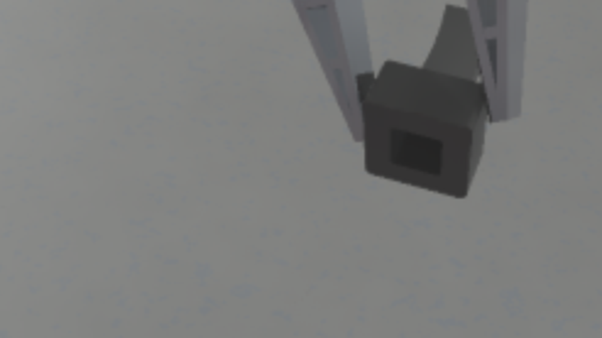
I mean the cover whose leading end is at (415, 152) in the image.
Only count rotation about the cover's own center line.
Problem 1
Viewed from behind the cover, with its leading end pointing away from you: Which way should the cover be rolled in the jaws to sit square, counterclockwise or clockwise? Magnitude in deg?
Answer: 30 degrees clockwise
